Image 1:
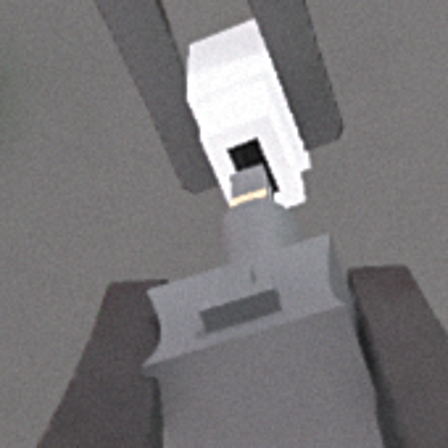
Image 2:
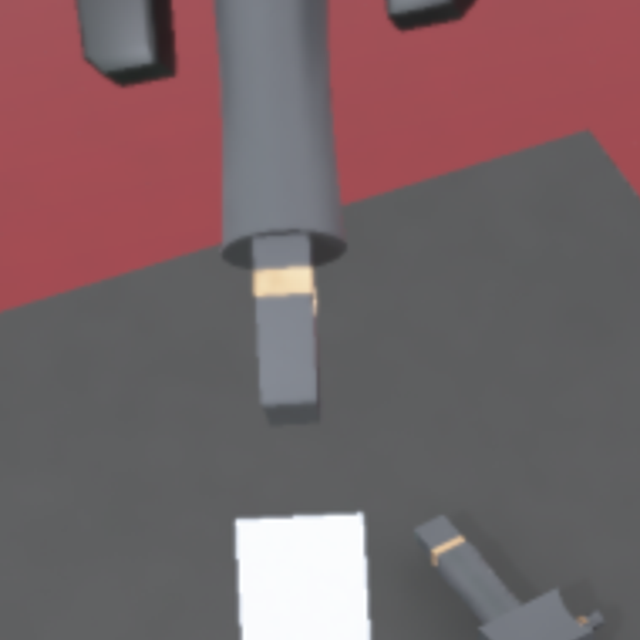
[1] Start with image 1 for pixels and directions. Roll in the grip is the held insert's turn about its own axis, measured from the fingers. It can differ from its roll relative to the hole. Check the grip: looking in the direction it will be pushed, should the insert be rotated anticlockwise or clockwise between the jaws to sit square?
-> It should be rotated clockwise between the jaws.

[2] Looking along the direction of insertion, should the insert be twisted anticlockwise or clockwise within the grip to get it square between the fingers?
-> clockwise

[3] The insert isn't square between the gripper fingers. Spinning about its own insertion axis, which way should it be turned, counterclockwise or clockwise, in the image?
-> clockwise
